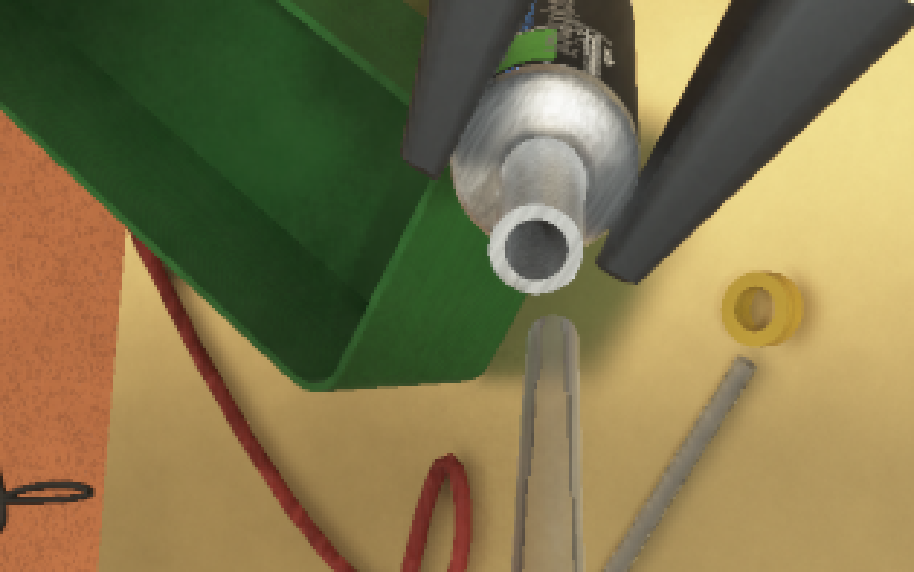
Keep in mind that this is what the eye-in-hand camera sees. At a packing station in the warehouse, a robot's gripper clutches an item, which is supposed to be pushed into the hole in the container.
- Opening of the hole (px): (536, 250)
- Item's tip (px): (552, 340)
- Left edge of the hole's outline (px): (504, 247)
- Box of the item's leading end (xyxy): [527, 315, 578, 365]
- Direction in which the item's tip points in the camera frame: [0.04, -0.43, 0.90]
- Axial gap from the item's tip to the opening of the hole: 40.7 mm
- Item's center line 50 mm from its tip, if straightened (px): (538, 543)
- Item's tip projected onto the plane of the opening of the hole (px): (561, 225)

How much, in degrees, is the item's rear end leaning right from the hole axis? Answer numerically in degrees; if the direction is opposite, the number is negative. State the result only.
1

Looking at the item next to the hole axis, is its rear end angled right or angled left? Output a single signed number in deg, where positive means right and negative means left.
1

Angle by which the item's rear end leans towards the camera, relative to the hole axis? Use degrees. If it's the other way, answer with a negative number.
8

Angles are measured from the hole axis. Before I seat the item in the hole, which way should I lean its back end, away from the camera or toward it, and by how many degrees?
Away from the camera, by 8 degrees.

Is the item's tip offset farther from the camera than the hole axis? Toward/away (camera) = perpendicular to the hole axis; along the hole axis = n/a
No

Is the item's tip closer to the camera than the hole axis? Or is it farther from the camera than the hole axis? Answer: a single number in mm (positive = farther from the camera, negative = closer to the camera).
-4.1
